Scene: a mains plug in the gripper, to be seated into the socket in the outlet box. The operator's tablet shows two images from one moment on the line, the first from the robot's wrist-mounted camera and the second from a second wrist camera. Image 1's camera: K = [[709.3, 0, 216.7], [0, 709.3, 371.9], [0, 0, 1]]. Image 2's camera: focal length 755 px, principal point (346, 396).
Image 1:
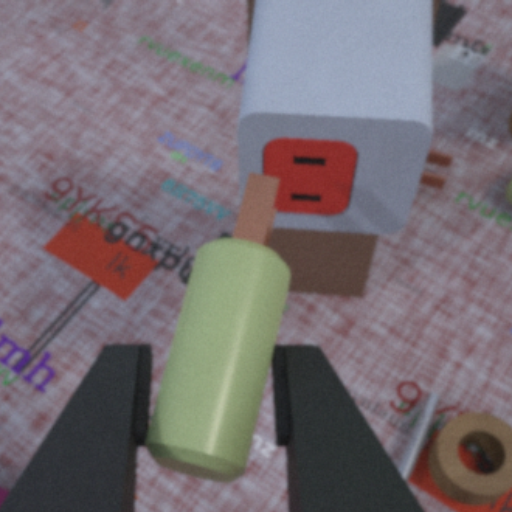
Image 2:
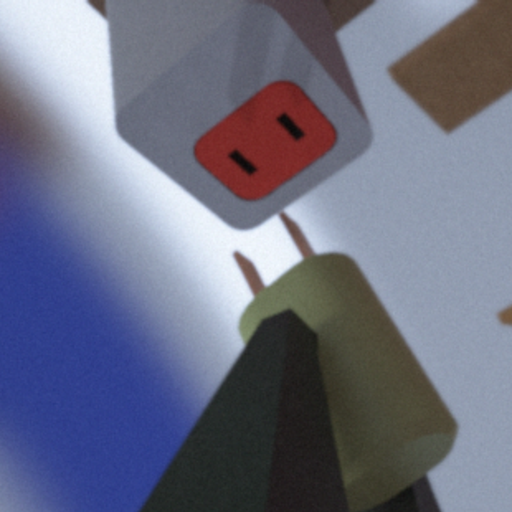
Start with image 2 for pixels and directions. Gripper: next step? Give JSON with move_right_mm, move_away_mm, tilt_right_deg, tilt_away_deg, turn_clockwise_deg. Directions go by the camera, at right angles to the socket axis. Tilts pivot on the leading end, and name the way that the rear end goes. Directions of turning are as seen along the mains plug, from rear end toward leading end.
{"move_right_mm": 4.8, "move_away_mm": -12.9, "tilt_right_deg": -12, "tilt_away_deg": -2, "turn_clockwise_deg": -3}
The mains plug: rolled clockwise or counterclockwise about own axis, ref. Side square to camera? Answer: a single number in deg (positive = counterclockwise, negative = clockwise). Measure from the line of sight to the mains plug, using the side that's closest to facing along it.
15
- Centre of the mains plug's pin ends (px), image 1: (263, 191)
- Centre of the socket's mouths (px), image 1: (307, 179)
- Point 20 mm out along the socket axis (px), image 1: (301, 251)
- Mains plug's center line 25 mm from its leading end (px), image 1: (236, 298)
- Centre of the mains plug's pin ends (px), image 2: (264, 238)
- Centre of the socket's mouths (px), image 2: (266, 145)
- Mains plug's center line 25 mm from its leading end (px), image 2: (311, 322)
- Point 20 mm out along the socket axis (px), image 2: (282, 210)
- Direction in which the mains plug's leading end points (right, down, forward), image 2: [-0.42, -0.76, 0.50]
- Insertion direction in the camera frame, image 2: [-0.21, -0.81, 0.55]
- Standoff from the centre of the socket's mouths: 12.7 mm
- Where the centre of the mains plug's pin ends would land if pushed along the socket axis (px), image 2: (255, 198)
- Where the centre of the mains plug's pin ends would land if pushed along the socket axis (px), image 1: (269, 145)
